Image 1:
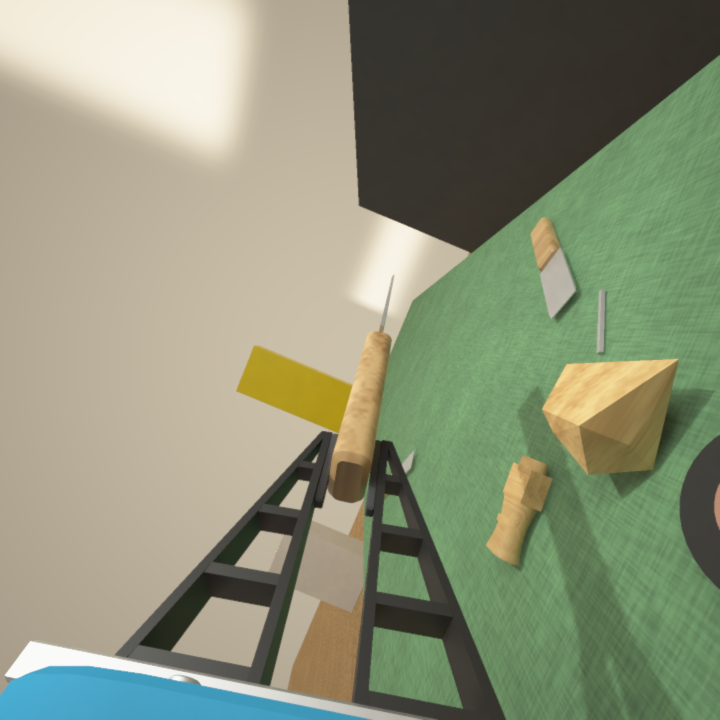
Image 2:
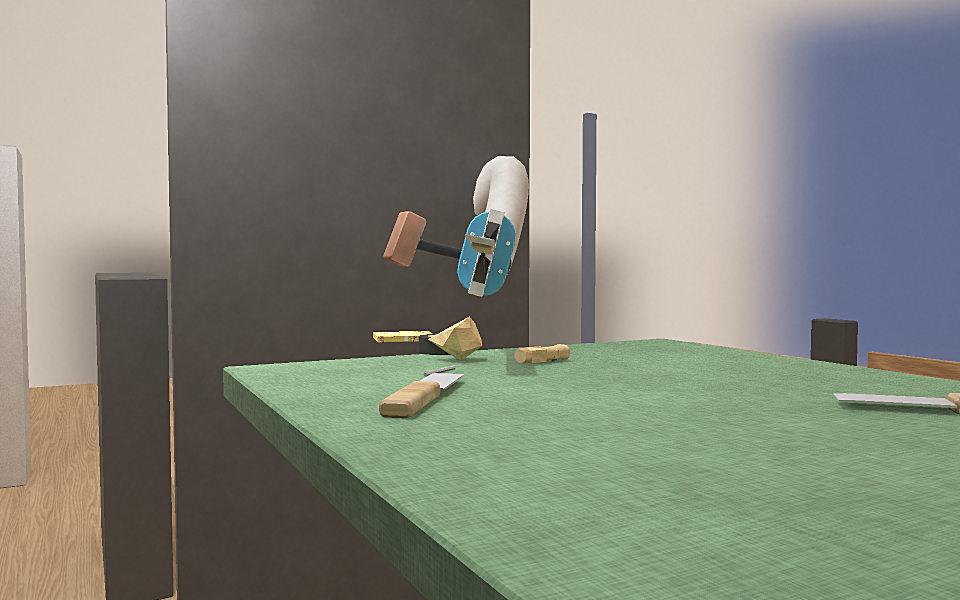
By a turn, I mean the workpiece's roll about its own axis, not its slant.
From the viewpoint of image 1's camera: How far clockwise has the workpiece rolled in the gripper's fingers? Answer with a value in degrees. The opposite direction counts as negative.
3
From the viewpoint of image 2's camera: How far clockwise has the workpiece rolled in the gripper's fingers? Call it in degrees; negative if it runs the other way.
-3
